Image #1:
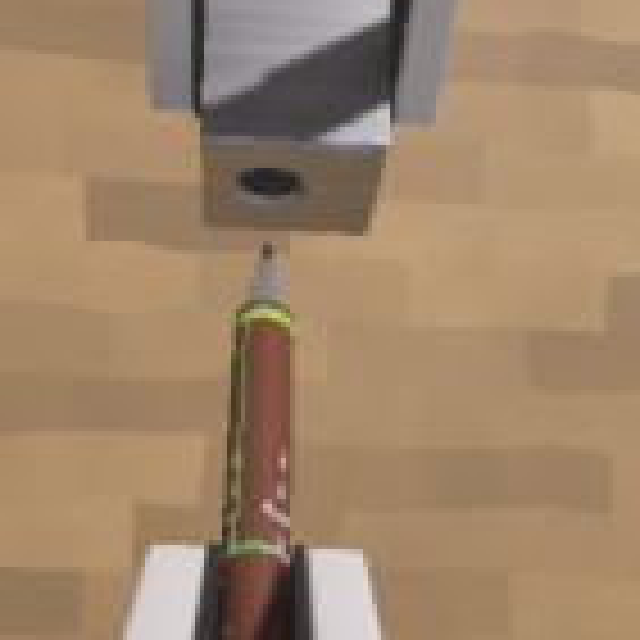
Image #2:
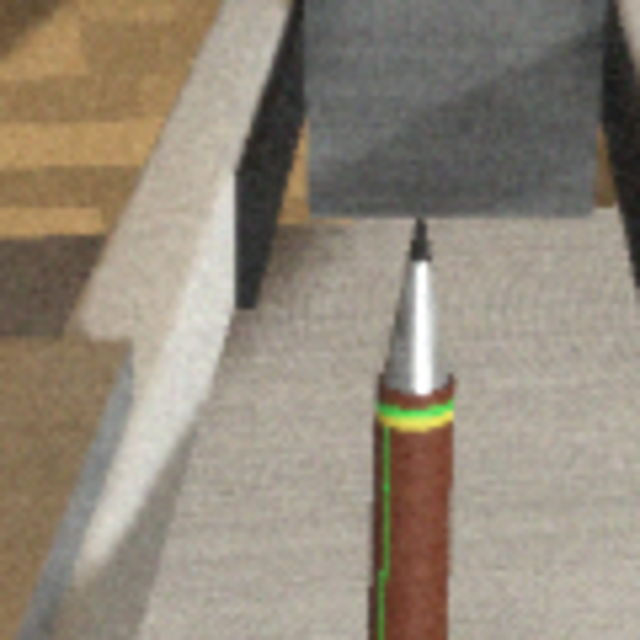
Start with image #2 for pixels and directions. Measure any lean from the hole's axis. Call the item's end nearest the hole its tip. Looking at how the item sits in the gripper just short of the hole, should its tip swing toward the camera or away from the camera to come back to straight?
Its tip should swing 25° toward the camera.
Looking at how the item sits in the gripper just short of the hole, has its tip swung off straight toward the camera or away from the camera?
Its tip has swung 25° away from the camera.
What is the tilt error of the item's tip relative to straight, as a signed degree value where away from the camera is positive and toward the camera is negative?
+25°
